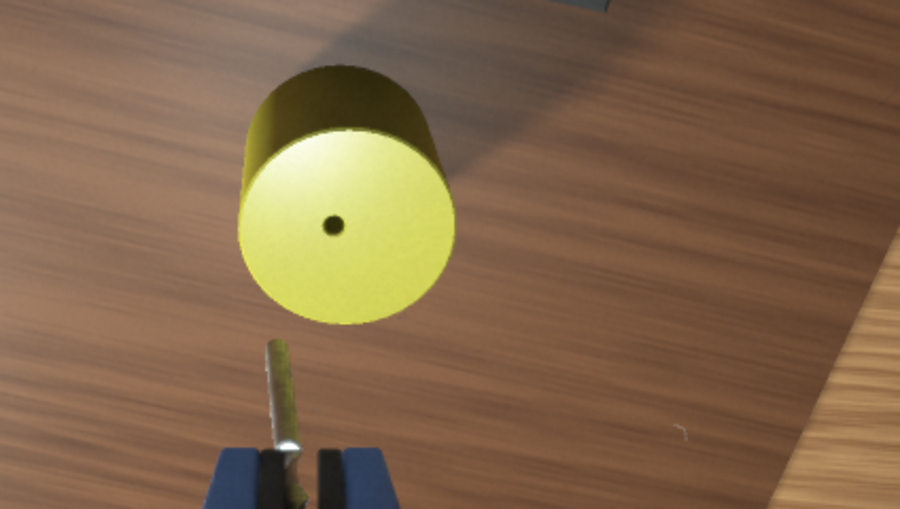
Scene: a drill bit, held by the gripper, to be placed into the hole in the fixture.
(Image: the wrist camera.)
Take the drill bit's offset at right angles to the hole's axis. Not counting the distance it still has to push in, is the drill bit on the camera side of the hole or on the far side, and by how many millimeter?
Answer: On the far side, 2 mm.
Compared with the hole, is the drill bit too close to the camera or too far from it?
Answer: Too far
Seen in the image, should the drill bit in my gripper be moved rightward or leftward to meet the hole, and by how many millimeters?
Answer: Rightward, 9 mm
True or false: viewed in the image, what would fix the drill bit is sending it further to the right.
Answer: True
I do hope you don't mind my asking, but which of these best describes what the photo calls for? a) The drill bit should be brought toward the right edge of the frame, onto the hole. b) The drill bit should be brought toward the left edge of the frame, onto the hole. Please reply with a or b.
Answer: a
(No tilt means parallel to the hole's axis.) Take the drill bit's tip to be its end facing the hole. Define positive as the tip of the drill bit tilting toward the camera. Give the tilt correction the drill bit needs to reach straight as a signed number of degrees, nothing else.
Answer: 7
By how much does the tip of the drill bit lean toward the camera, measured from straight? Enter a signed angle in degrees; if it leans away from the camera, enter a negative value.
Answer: -7°
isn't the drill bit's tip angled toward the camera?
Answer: no
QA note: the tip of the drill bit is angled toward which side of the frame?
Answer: Left
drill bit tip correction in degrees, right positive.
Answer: 4
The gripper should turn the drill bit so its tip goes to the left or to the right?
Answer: So the tip goes to the right.
